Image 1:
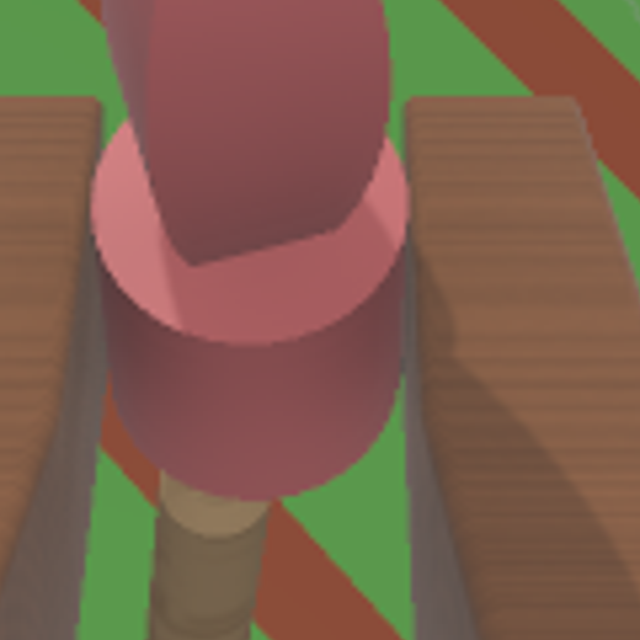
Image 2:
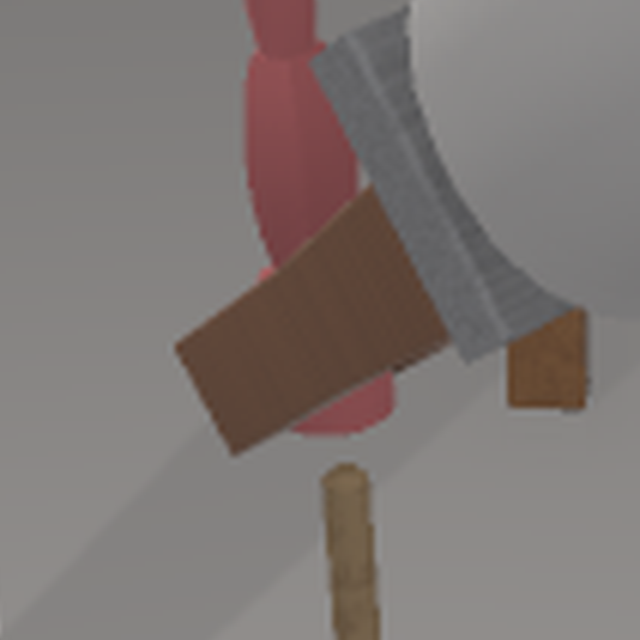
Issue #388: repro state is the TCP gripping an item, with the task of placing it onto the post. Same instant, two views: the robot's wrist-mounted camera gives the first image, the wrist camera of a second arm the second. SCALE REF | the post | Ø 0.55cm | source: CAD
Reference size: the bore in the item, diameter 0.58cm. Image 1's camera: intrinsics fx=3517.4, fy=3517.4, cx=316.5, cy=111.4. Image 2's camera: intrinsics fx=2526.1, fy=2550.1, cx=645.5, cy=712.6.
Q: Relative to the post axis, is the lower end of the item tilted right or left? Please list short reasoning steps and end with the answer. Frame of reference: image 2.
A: Lower end at (336,407)
30 mm back along its center line: (301,155)
If it were straight, that would be at (316,148)
The difference has a component of 15.3 px left
At about 9.53 px/mm, that's 15.3 / 9.53 = 1.6 mm
Its tail end leans asin(1.6 / 30) = 3° that way, so its lower end points right
So: right
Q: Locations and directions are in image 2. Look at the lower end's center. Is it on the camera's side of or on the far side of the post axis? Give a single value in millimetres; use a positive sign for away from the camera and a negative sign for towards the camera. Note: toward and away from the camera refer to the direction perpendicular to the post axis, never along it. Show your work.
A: Image 2: lower end at (336,407), post at (344,470)
Image 1: lower end at (255,370), post at (217,474)
Let g be the gap along the axis, d the offset away from image 2's camera, and s the offset to the right in image 2
s ≈ -0.4 mm
In image 2 it looks 6.9 mm out along the axis: 0.89 g + 0.45 d = 6.9
In image 1 it looks 1.2 mm across the axis (right is positive): 0.54 d + 0.84 s = 1.2
Solving: g = 6.3 mm, d = 2.8 mm
So: 2.8
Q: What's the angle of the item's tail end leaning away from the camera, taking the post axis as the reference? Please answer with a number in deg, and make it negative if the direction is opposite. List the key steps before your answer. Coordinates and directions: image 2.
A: If it were straight, the item would be seen about 65° from end-on
It's seen about 62° from end-on
Its tail end leans 65 - 62 = 3° towards the camera, so its lower end points away from the camera
So: -3
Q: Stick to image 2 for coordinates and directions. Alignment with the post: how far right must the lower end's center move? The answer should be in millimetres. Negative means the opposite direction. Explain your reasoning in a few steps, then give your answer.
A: Lower end at (336,407), post at (344,470)
Gap along the axis ≈ 6.4 mm
Pushed straight on, it lands at (340,459)
Its miss has a component of 3.3 px left
Scale that way ≈ 8.89 px/mm
Offset = 3.3 / 8.89 = 0.4 mm
So: 0.4
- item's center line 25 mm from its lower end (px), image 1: (246,93)
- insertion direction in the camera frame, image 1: [-0.08, 0.52, 0.85]
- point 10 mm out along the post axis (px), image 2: (338,388)
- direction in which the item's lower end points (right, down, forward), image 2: [0.05, 0.81, 0.58]
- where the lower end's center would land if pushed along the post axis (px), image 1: (247,430)
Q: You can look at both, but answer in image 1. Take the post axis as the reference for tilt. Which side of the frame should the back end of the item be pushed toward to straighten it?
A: Right
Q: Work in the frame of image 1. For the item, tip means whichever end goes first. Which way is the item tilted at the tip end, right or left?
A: Right
